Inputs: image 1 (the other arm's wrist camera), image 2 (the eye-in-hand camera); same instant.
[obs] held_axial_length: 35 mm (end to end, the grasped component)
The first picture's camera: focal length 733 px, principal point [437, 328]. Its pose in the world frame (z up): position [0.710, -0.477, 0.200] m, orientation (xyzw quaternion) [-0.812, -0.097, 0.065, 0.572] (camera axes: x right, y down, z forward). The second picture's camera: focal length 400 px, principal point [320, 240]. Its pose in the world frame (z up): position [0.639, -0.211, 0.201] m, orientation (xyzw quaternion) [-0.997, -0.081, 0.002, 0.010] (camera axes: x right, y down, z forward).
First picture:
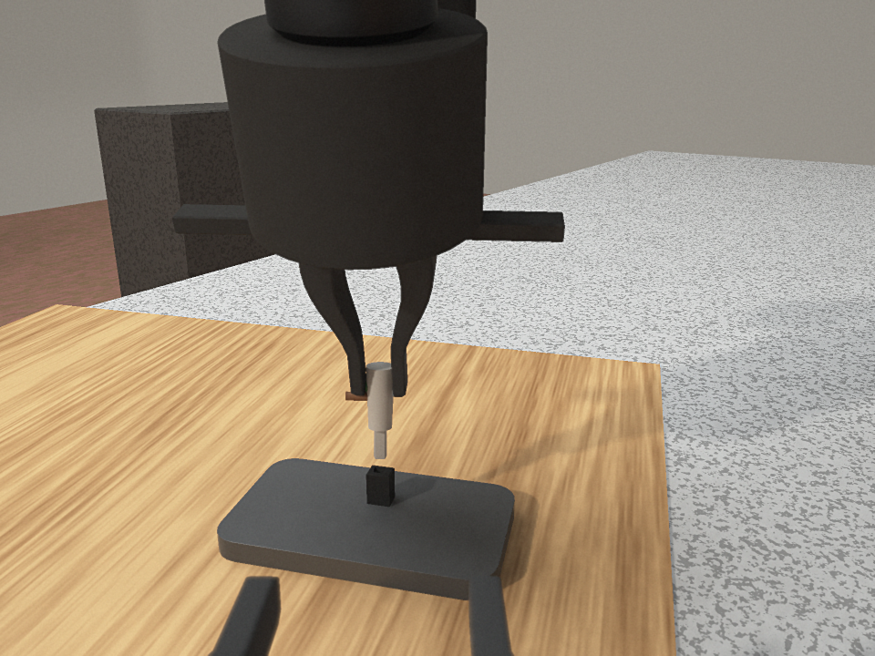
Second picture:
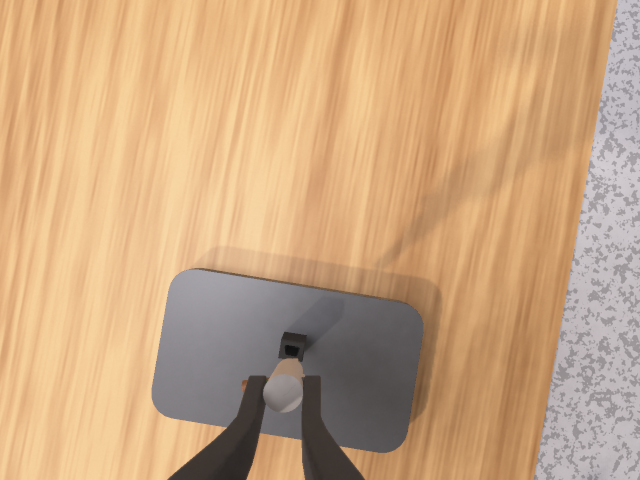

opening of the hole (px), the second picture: [291, 350]
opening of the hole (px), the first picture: [380, 470]
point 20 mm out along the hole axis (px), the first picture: [379, 422]
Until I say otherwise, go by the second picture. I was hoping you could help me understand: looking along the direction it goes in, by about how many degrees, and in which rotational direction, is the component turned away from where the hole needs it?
15° counterclockwise
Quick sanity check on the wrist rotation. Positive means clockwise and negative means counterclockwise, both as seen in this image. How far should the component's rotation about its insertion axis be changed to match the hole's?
15°
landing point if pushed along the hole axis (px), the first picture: [380, 473]
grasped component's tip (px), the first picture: [380, 457]
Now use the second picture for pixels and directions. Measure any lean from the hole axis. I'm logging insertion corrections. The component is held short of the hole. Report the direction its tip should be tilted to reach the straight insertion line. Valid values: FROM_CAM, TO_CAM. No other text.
TO_CAM
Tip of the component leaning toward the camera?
No
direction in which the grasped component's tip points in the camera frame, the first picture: [-0.02, 0.96, 0.27]
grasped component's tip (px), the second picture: [291, 363]
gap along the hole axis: 7.0 mm
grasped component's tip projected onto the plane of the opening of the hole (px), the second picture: [293, 357]
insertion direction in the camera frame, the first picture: [-0.01, 0.94, 0.34]
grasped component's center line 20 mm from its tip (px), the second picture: [287, 378]
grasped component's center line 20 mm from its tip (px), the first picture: [380, 406]
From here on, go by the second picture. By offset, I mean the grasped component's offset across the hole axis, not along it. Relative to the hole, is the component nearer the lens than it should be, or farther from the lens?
Farther
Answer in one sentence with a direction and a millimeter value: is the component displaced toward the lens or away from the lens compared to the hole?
It is displaced 2.2 mm away from the lens.
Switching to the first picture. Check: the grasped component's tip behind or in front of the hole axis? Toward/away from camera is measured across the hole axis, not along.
in front
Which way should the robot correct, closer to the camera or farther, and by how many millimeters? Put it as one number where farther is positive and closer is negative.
+2.5 mm
